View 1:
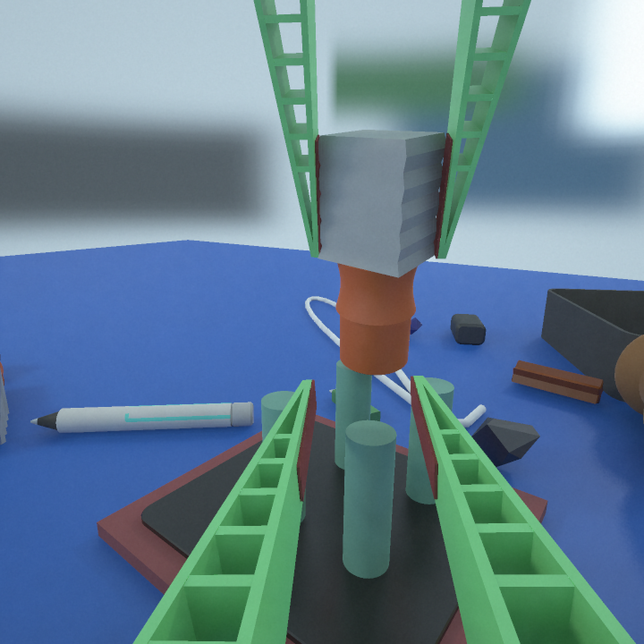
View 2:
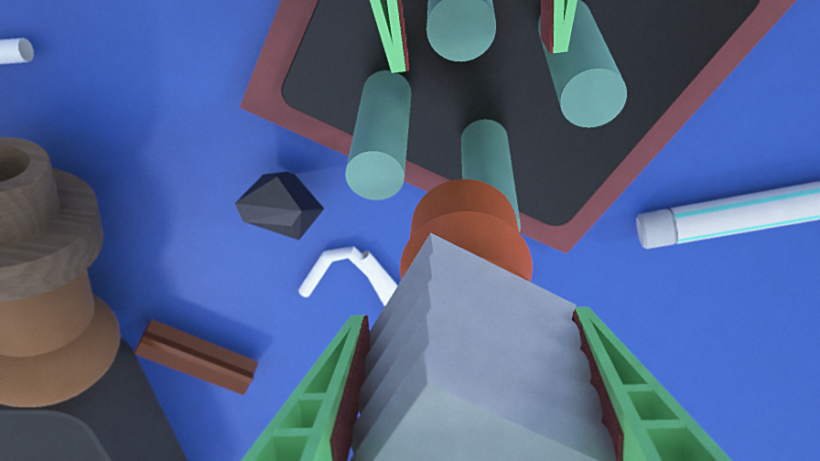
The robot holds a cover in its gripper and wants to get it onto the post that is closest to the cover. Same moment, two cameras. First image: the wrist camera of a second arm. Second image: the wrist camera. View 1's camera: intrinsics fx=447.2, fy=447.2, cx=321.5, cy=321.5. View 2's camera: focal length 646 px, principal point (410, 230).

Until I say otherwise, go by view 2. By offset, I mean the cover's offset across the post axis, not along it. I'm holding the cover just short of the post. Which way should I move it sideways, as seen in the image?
Right.

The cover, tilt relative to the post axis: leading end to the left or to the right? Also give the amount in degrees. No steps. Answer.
1° left

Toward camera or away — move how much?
5.1 mm away from the camera.

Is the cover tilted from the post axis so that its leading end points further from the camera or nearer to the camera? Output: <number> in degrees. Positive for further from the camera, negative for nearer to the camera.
12

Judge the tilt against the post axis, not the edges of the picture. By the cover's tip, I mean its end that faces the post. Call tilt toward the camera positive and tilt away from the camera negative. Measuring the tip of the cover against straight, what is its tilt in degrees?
-12°
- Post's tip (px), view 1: (354, 364)
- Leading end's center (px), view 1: (373, 356)
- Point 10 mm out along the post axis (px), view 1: (355, 339)
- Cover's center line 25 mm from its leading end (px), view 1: (376, 294)
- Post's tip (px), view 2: (492, 228)
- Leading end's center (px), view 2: (463, 227)
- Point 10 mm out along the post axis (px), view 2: (494, 255)
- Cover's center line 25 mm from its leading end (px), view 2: (466, 282)
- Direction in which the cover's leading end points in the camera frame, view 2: [0.05, -0.46, 0.89]
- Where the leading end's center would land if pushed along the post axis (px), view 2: (463, 214)
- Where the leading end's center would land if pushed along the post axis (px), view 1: (373, 369)
